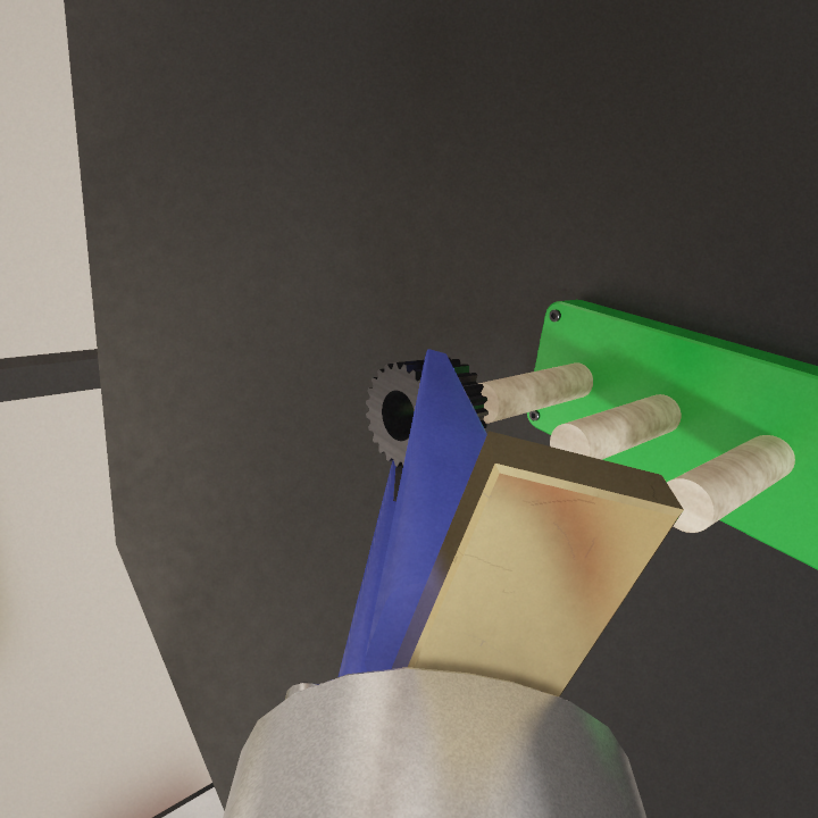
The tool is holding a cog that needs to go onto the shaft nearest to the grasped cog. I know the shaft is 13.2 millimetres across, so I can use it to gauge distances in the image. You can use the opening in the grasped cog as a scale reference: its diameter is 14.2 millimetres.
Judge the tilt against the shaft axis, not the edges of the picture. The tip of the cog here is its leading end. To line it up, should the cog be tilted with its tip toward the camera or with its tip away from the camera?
Tilt it 4° with its tip toward the camera.

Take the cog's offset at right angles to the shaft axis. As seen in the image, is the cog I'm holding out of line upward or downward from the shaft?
upward

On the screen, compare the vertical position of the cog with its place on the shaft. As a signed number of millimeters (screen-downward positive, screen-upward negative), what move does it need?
+1.5 mm

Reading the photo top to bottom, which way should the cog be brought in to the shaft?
Toward the bottom

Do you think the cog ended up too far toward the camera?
Yes

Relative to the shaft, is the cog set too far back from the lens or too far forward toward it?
Too far forward toward the lens, 2.8 mm.

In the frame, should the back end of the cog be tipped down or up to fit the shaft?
down

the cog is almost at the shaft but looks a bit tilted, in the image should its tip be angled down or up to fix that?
its tip should be angled up.
